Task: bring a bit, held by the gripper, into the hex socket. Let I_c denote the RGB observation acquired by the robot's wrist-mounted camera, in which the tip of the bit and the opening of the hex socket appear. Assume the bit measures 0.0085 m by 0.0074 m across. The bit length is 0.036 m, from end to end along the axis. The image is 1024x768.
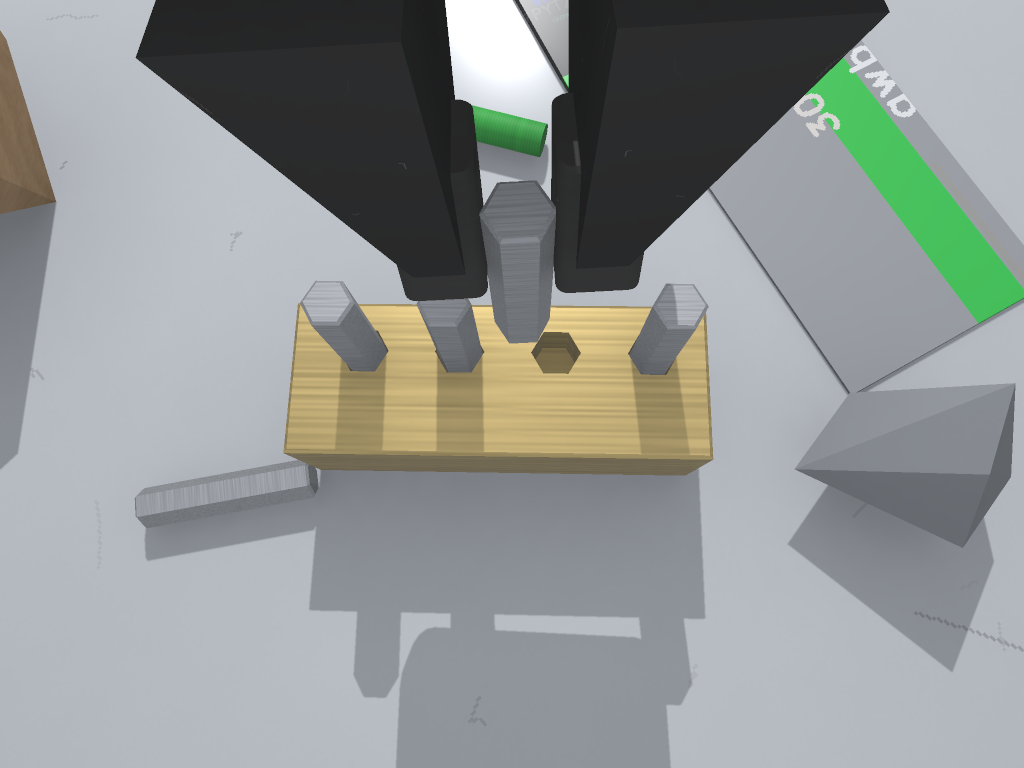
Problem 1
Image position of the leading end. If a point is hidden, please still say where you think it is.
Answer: (522, 321)
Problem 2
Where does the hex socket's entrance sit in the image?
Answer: (556, 352)
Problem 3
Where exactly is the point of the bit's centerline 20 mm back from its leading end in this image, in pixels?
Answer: (520, 270)
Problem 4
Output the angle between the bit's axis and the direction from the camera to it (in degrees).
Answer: 19
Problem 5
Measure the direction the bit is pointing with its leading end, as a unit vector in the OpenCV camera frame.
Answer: [0.02, 0.24, 0.97]
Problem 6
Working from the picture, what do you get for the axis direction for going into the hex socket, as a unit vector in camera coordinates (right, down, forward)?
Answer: [0.02, 0.24, 0.97]
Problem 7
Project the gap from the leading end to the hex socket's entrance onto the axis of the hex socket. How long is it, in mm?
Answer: 23.6 mm
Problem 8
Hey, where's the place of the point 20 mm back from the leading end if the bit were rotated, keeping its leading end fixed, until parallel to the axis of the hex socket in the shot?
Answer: (520, 270)
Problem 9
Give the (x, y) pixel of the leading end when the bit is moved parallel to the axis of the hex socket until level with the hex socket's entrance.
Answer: (523, 362)
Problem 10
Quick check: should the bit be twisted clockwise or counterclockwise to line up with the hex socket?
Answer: clockwise
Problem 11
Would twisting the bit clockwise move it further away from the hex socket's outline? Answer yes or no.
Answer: No
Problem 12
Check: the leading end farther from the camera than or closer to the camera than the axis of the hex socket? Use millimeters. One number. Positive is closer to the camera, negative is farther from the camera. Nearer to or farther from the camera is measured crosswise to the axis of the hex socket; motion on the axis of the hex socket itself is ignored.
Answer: 2.2
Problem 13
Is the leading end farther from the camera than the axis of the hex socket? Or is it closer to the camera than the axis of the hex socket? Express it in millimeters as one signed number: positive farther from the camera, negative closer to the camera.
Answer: -2.2
